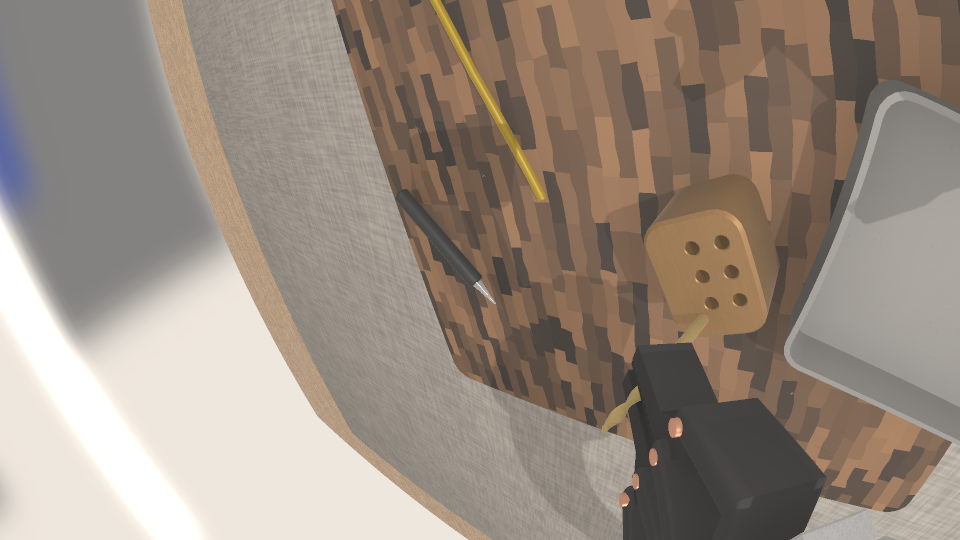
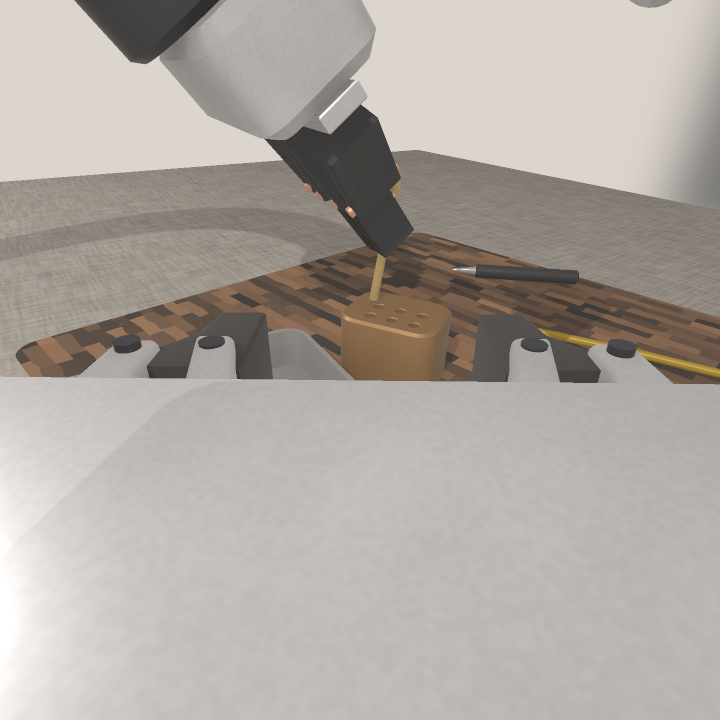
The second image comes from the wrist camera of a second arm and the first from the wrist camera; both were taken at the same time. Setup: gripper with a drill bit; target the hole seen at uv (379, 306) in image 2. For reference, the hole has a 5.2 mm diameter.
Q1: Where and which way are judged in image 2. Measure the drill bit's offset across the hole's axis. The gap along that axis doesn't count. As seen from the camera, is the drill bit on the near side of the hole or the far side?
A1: far
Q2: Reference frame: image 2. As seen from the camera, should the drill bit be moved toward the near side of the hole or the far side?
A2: near
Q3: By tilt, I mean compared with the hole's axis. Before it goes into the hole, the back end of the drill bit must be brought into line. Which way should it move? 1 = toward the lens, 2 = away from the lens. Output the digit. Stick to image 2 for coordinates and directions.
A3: 1
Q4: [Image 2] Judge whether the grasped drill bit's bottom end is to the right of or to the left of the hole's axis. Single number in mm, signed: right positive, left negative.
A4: -3.3
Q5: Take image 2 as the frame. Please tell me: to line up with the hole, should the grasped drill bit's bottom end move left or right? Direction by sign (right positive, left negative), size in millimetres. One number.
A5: 3.3
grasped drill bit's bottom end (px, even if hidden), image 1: (704, 318)
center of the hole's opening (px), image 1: (711, 303)
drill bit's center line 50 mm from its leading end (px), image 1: (628, 404)
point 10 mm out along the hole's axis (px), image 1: (703, 320)
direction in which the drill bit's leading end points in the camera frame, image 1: [0.75, -0.43, 0.50]
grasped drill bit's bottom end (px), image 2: (373, 300)
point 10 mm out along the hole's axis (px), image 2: (380, 287)
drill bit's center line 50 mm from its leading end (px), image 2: (393, 196)
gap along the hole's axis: 0.4 mm
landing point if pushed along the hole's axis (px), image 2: (373, 300)
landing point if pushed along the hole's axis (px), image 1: (704, 317)
